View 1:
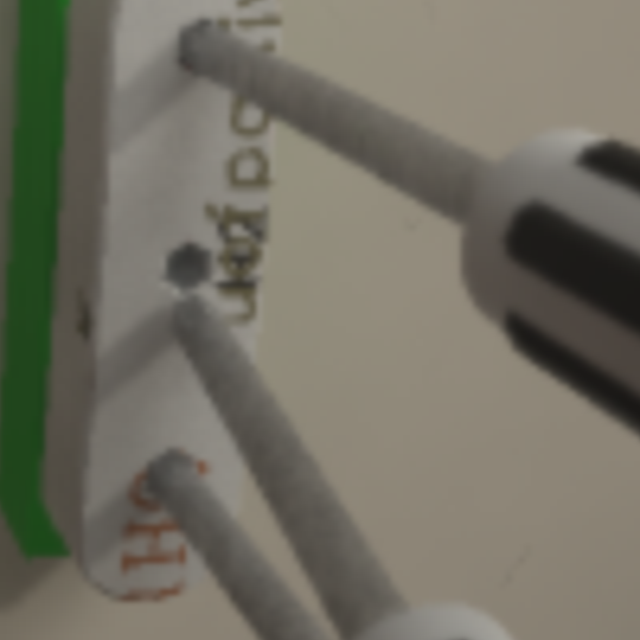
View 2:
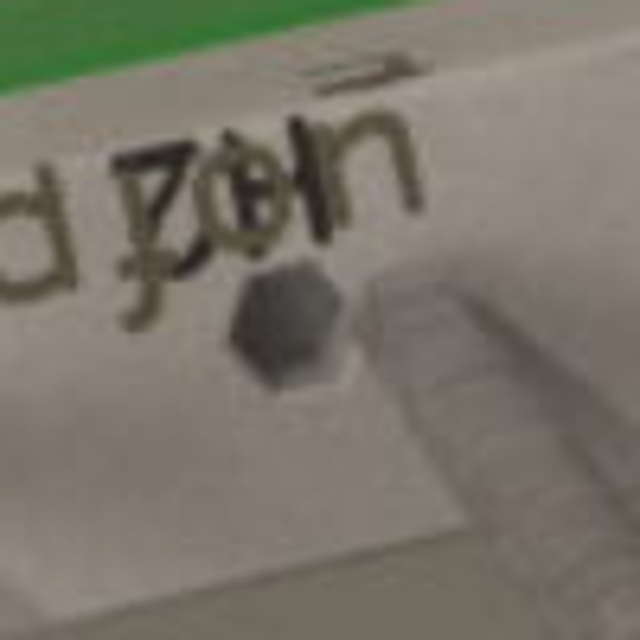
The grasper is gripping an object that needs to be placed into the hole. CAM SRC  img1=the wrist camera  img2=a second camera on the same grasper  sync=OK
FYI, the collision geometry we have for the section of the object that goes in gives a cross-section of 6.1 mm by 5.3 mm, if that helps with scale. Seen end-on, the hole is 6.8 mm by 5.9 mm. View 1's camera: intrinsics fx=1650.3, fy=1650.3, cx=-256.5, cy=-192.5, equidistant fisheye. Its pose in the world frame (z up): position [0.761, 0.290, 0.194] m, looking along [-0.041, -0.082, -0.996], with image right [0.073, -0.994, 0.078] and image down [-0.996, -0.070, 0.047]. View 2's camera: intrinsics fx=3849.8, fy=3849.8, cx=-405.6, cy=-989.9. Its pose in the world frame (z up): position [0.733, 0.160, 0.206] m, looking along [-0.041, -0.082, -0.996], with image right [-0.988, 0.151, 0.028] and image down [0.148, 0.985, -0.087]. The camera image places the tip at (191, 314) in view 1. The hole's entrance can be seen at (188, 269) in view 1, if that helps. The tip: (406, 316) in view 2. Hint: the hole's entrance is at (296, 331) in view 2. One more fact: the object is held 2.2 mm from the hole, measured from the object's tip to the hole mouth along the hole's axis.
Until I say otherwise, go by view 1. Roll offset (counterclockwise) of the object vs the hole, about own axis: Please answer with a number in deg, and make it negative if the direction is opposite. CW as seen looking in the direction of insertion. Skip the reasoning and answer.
1
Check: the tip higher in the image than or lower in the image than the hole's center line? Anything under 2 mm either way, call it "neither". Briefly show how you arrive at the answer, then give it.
Tip at (191, 314), hole at (188, 269)
Gap along the axis ≈ 2.2 mm
Pushed straight in, it lands at (186, 308)
Its miss has a component of 39.3 px down in the image
Scale that way ≈ 7.51 px/mm
Offset = 39.3 / 7.51 = 5.2 mm
=> lower
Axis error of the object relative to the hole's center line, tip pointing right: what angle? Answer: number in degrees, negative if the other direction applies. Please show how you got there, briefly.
Tip at (191, 314)
50 mm back along its center line: (295, 489)
If it were straight, that would be at (358, 481)
The difference has a component of 61.4 px left
At about 9.41 px/mm, that's 61.4 / 9.41 = 6.5 mm
Its tail end leans asin(6.5 / 50) = 7° that way, so its tip points right
=> 7
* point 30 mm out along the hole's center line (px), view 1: (278, 354)
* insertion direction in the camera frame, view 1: [-0.08, -0.05, 1.00]
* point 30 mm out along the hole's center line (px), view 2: (444, 510)
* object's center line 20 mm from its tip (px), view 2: (527, 485)
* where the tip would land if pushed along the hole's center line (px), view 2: (396, 305)
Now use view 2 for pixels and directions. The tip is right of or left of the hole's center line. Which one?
right
